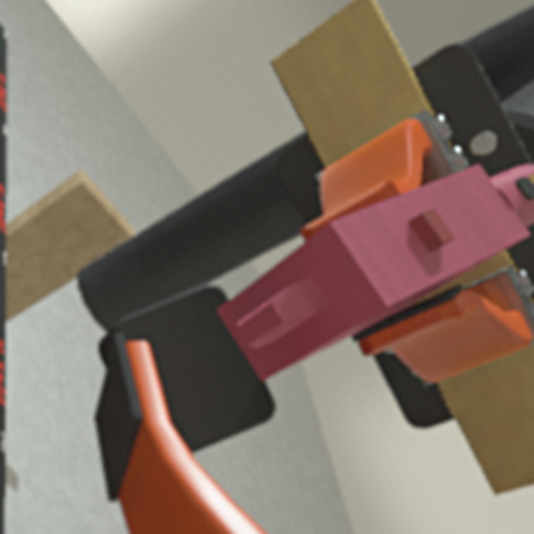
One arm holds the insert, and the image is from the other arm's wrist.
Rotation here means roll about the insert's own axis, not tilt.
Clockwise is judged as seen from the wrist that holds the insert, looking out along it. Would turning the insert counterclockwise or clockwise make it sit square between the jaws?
Counterclockwise
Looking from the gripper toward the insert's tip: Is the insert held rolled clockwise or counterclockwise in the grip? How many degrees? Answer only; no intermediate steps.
Clockwise, 6.9°
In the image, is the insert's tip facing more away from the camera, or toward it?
Toward
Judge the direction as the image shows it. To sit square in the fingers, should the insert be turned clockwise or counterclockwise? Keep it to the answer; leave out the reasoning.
Clockwise
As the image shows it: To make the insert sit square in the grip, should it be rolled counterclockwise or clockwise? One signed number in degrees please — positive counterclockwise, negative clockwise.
-6.9
